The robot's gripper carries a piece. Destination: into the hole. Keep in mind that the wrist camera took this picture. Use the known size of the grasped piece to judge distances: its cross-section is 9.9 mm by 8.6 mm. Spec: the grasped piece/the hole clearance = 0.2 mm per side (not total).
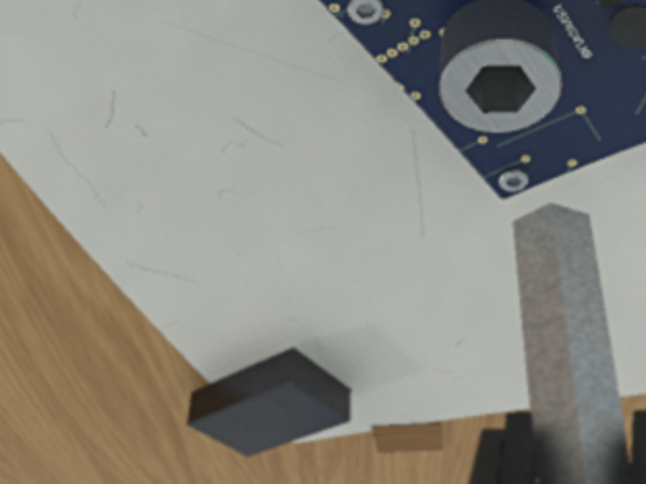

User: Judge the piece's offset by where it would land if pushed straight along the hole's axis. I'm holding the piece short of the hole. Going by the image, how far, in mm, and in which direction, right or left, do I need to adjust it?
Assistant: 4.7 mm, left

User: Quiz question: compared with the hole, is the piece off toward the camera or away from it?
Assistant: Toward it
